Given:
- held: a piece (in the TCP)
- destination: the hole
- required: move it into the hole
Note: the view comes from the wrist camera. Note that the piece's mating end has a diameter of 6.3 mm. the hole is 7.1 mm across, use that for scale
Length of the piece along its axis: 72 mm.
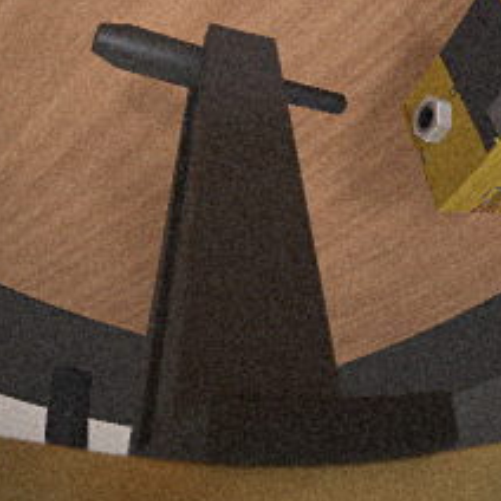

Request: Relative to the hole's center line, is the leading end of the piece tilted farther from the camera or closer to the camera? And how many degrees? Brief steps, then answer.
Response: If it were straight, the piece would be seen about 64° from end-on
It's seen about 56° from end-on
Its back end leans 64 - 56 = 8° closer to the camera, so its leading end points farther from the camera
Final answer: 8° farther

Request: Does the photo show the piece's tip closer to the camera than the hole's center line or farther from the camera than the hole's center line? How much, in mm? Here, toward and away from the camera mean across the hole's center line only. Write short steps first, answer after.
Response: Leading end at (342, 105), hole at (425, 117)
Gap along the axis ≈ 26.5 mm
Pushed straight in, it lands at (416, 119)
Its miss has a component of 8.5 px farther from the camera
Scale that way ≈ 1.84 px/mm
Offset = 8.5 / 1.84 = 4.6 mm
Final answer: 4.6 mm farther

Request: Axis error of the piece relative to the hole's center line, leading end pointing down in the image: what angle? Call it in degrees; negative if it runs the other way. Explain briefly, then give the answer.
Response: Leading end at (342, 105)
50 mm back along its center line: (179, 62)
If it were straight, that would be at (172, 65)
The difference has a component of 4.5 px up in the image
At about 3.86 px/mm, that's 4.5 / 3.86 = 1.2 mm
Its back end leans asin(1.2 / 50) = 1° that way, so its leading end points down in the image
Final answer: 1
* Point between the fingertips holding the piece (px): (229, 63)
